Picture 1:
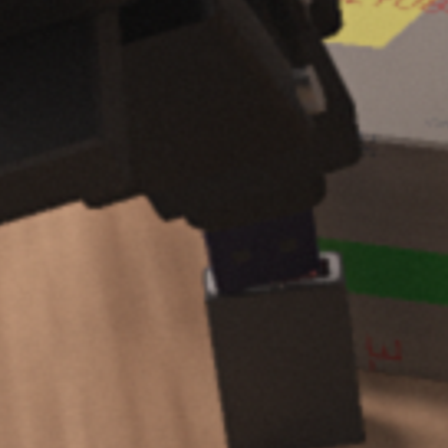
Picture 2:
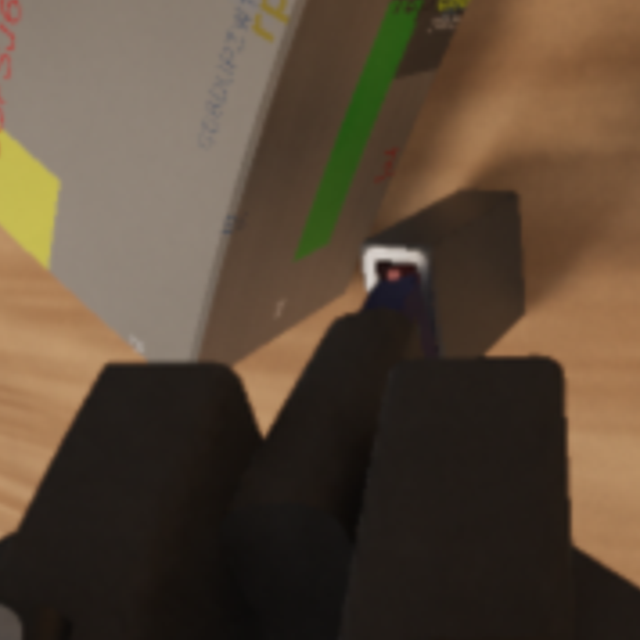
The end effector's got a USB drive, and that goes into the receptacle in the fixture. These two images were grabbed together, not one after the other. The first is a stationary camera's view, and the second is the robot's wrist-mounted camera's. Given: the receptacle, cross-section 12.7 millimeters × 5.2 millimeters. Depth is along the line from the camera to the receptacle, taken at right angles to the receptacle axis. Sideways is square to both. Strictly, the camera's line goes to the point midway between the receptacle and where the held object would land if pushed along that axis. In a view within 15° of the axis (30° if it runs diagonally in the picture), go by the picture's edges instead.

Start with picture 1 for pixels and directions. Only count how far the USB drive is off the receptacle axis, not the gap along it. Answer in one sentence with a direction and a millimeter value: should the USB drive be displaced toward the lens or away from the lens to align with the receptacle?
It should be displaced 1 mm away from the lens.

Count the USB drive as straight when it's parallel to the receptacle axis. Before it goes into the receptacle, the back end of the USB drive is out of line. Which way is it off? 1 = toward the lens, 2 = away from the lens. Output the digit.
1

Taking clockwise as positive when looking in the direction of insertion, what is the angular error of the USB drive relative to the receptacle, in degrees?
-8°

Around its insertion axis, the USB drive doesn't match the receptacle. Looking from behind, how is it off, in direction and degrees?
Counter-clockwise by 8°

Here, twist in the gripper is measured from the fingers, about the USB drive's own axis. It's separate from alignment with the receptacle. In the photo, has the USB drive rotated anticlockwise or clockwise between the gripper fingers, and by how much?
It has rotated 8° anticlockwise between the fingers.

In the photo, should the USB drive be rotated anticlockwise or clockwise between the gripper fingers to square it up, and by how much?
It should be rotated 8° clockwise between the fingers.

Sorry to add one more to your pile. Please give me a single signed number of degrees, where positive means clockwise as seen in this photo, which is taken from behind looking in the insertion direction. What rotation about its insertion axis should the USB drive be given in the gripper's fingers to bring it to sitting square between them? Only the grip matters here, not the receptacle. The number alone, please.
8

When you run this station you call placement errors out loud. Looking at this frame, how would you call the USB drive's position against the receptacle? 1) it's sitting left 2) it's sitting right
1

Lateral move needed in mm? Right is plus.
1 mm
